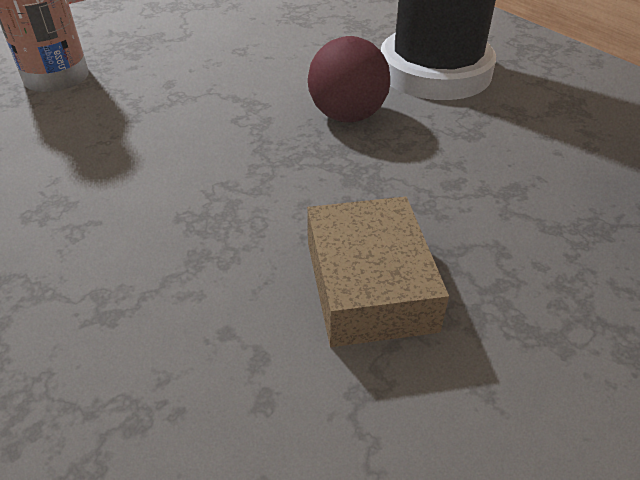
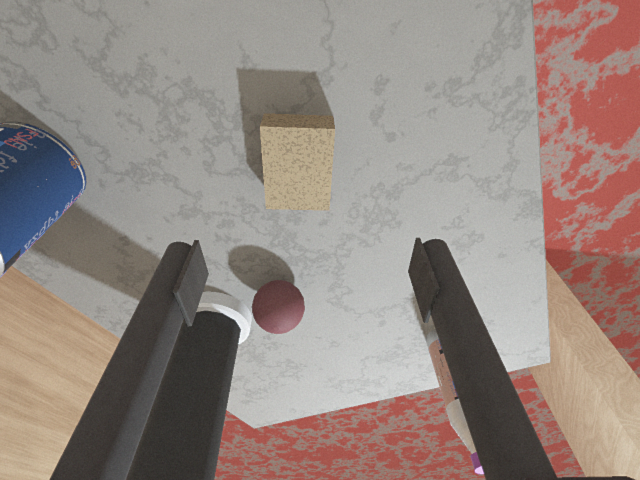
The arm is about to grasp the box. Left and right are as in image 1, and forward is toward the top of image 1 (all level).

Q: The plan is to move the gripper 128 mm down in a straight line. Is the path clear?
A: Yes
